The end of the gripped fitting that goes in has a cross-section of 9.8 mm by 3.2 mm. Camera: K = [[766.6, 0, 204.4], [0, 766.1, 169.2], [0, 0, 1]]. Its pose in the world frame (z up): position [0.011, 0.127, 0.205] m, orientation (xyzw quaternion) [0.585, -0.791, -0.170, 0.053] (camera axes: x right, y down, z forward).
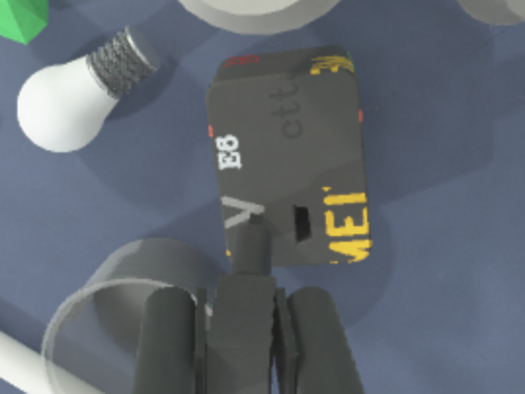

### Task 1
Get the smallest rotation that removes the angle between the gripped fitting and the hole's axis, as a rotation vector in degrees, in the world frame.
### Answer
[0, 0, 0]

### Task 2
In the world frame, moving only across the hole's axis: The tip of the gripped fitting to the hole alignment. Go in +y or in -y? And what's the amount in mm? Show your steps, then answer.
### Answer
Move right ≈ 11.3 mm, along [-0.33, -0.94, 0.00]
Move away from the camera ≈ -1.8 mm, along [-0.94, 0.33, 0.00]
y: 11.3 × -0.94 + -1.8 × 0.33 = -11.2 mm
Answer: 11.2 mm -y

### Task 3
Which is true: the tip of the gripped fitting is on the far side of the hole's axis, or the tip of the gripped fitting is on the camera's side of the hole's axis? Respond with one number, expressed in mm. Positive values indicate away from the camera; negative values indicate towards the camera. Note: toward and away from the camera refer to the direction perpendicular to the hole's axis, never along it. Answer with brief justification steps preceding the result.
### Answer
Tip at [256, 229], hole at [302, 224]
Gap along the axis ≈ 0.6 mm
Pushed straight in, it lands at [256, 228]
Its miss has a component of 6.7 px away from the camera
Scale that way ≈ 3.69 px/mm
Offset = 6.7 / 3.69 = 1.8 mm
Answer: 1.8

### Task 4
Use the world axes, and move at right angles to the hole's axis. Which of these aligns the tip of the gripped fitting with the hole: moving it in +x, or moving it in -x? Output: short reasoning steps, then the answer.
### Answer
Move right ≈ 11.3 mm, along [-0.33, -0.94, 0.00]
Move away from the camera ≈ -1.8 mm, along [-0.94, 0.33, 0.00]
x: 11.3 × -0.33 + -1.8 × -0.94 = -2.0 mm
Answer: -x

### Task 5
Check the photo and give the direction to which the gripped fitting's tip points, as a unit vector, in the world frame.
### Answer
[0.00, 0.00, -1.00]
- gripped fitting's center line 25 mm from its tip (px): [250, 275]
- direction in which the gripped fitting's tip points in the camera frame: [0.12, -0.33, 0.94]
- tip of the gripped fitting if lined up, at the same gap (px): [302, 225]
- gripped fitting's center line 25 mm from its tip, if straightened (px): [250, 275]
